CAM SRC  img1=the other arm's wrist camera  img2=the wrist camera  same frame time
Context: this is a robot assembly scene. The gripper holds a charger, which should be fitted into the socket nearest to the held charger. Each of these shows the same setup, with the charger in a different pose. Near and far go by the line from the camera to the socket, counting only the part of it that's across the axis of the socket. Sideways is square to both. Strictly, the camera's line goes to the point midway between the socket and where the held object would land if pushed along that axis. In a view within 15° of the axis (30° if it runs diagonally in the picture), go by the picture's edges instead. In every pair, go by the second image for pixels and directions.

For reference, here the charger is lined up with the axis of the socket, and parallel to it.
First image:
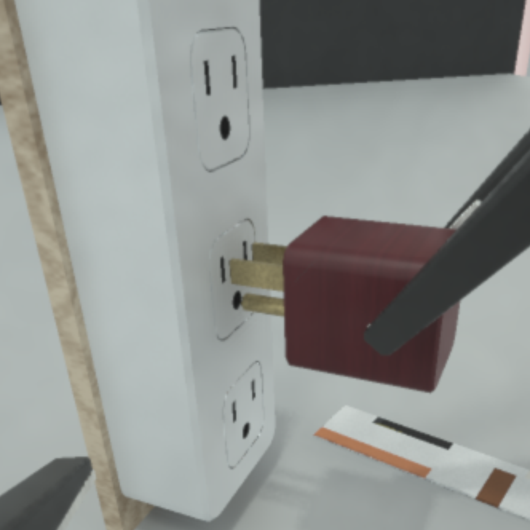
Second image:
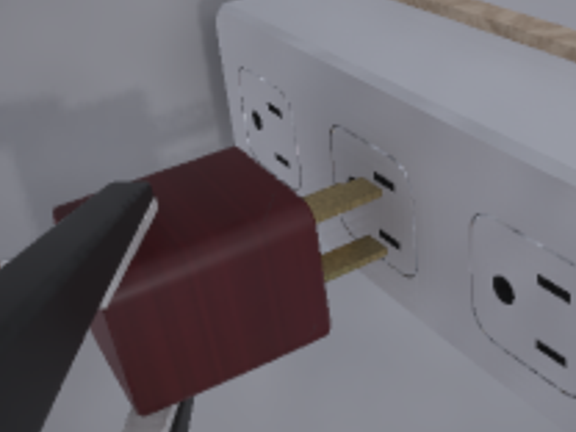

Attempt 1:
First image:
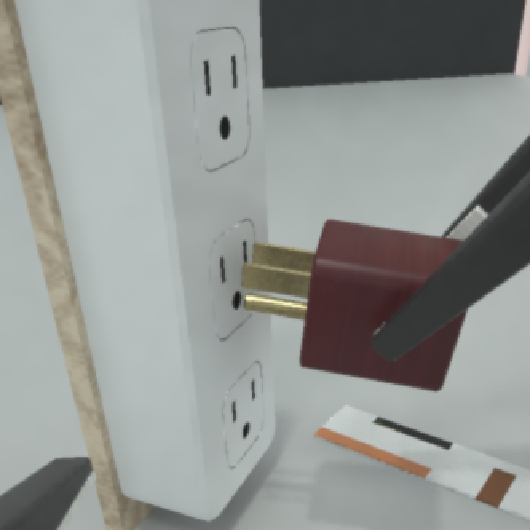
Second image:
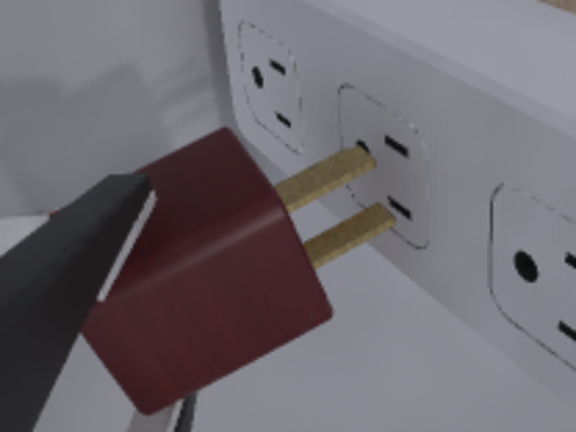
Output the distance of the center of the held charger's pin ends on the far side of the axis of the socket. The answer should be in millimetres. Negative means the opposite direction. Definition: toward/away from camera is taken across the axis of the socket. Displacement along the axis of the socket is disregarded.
0

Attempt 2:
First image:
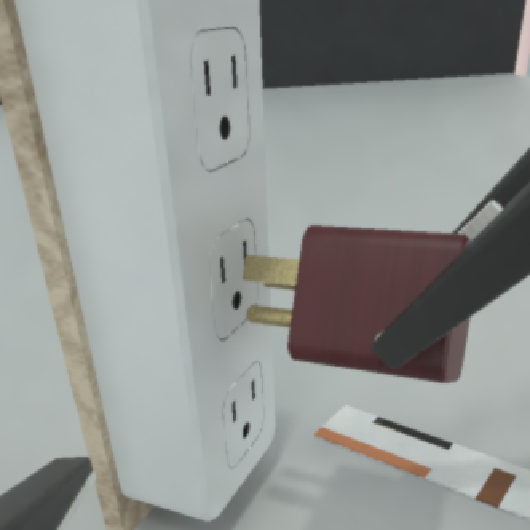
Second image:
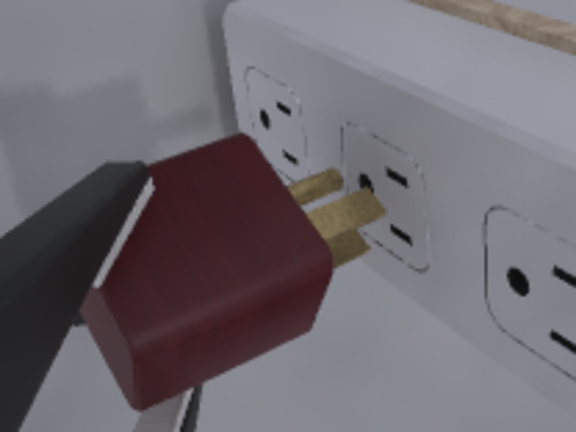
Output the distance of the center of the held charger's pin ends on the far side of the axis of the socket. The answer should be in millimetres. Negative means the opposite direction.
2

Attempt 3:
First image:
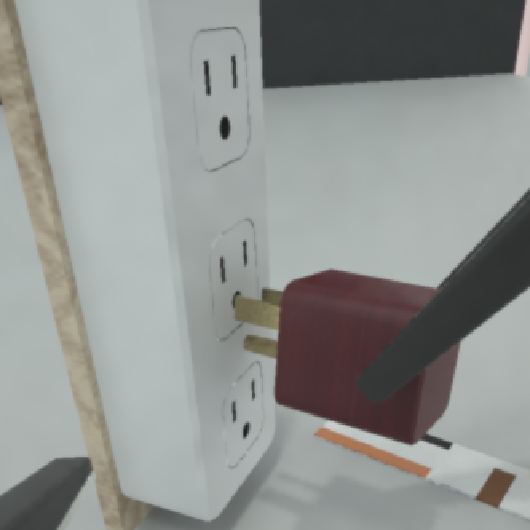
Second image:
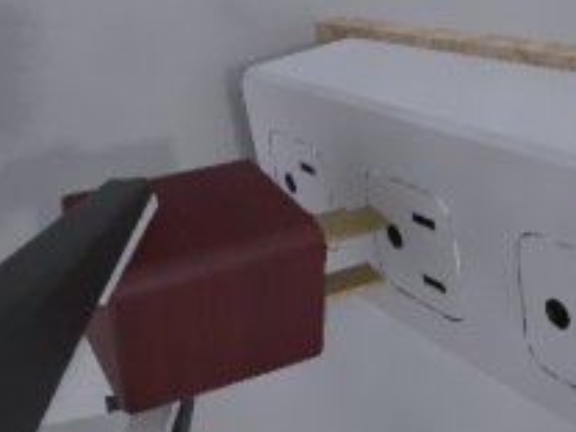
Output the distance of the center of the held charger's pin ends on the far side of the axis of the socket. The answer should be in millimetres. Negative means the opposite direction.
10

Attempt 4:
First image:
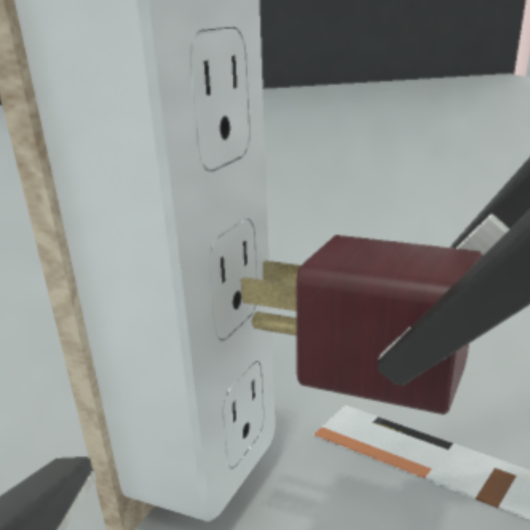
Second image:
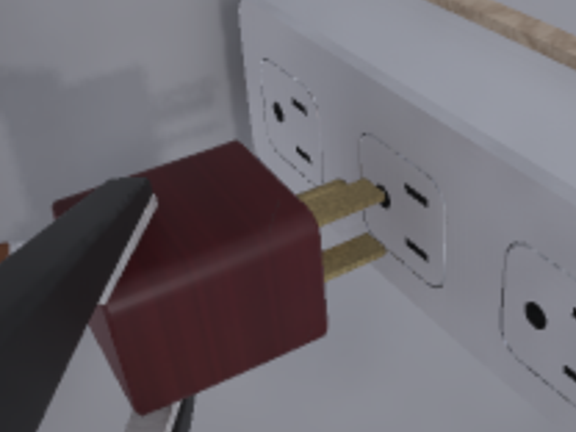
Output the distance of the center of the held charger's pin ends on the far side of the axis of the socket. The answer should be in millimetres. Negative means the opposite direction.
1
